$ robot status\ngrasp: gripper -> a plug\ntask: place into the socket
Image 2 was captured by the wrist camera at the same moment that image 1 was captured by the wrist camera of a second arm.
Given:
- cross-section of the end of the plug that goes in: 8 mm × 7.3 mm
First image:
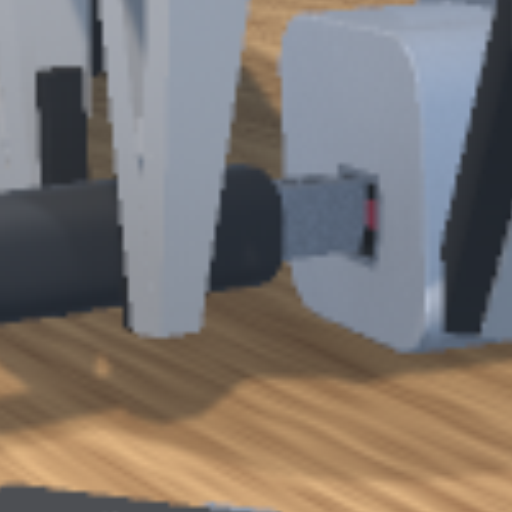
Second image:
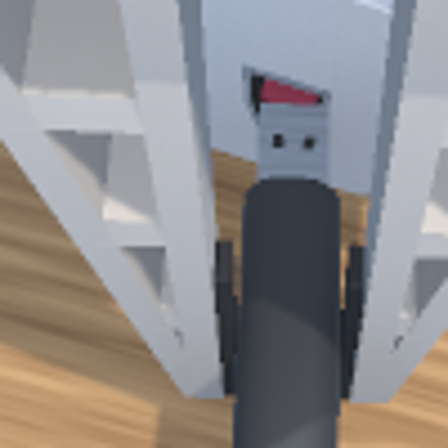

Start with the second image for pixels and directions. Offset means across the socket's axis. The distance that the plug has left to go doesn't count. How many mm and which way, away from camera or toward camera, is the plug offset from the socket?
1.5 mm toward the camera.
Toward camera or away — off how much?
1.5 mm toward the camera.
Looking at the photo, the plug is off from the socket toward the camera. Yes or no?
Yes
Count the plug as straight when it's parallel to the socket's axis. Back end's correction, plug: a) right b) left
b
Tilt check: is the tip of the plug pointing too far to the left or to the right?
left
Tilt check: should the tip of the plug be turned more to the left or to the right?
right
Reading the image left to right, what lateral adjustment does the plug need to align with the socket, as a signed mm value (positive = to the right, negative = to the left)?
-1.7 mm
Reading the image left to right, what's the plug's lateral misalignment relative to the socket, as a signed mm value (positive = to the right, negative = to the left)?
+1.7 mm
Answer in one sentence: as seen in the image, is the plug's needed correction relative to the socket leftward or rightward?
Its needed correction is leftward.
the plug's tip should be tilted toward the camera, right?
yes
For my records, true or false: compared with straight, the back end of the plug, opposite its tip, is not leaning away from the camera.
True
